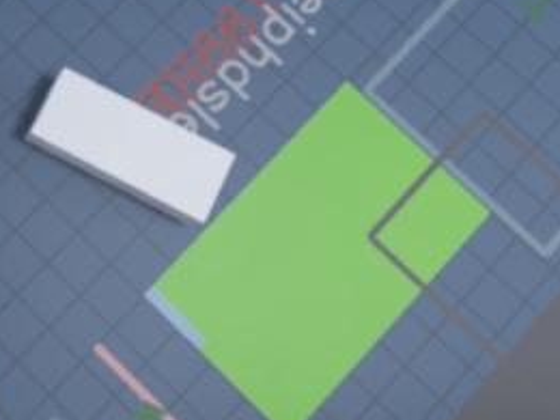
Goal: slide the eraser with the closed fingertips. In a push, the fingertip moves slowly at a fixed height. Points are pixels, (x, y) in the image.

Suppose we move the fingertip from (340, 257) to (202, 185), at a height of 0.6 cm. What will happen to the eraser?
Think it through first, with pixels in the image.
In the image, it goes mostly left.
The center of mass is at (127, 146).
The push's line passes through the center of mass.
Pushing left, through the center of mass, slides it with almost no turn.
Answer: It slides along with almost no turn.
